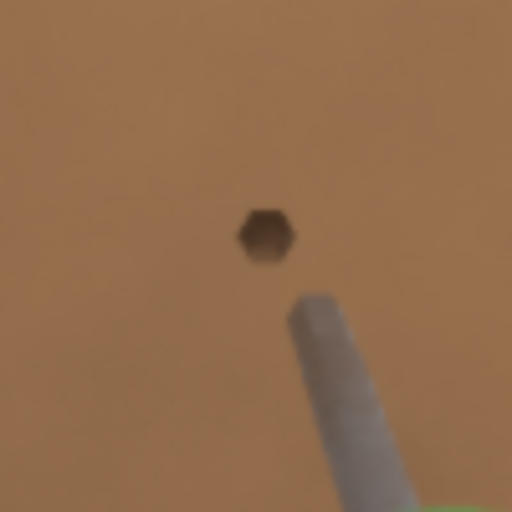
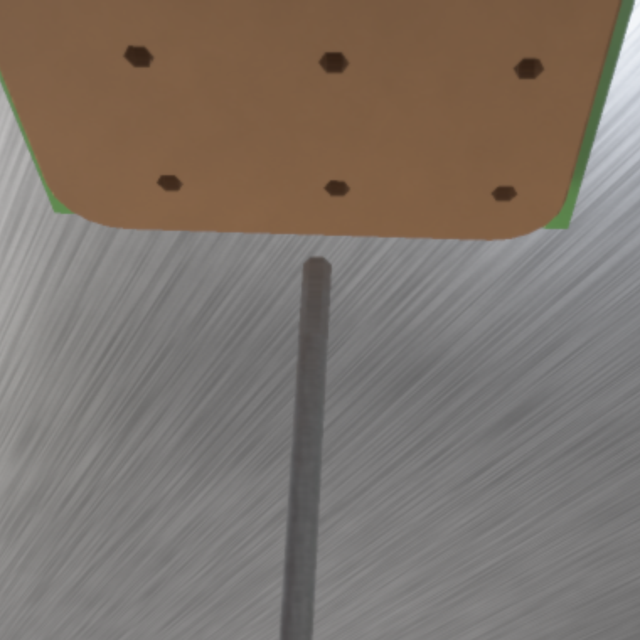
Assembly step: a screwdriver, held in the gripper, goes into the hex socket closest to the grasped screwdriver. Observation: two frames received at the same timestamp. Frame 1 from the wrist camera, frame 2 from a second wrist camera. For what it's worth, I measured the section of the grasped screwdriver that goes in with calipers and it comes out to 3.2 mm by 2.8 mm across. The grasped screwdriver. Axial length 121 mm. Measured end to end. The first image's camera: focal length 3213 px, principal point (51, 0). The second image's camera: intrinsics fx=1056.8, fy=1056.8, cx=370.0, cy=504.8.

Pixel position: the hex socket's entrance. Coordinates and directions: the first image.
(266, 236)
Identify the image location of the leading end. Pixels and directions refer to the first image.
(315, 317)
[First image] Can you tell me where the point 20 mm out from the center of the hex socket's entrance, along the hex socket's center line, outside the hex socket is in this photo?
(291, 317)
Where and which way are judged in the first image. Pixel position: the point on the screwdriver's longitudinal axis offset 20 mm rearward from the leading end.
(351, 424)
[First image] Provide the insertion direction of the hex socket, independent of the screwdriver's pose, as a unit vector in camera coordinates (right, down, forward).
[0.00, -0.15, 0.99]
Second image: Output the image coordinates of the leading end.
(317, 263)
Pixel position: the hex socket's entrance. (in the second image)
(333, 62)
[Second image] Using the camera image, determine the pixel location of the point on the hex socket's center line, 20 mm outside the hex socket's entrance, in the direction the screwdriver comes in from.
(326, 198)
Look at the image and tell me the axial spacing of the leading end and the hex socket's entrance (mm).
27
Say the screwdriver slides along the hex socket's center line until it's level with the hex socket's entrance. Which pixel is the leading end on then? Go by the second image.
(328, 74)
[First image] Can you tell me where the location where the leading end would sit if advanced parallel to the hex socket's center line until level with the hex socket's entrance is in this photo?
(278, 206)
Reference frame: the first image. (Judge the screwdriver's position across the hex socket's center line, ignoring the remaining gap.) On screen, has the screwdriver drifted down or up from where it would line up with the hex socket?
Up
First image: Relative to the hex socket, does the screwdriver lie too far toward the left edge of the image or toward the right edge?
It lies too far toward the right edge.
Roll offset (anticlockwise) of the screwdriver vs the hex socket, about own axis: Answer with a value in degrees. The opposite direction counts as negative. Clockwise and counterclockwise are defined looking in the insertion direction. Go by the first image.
1
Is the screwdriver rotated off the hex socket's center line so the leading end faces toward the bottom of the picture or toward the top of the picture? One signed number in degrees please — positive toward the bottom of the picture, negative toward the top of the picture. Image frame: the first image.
0
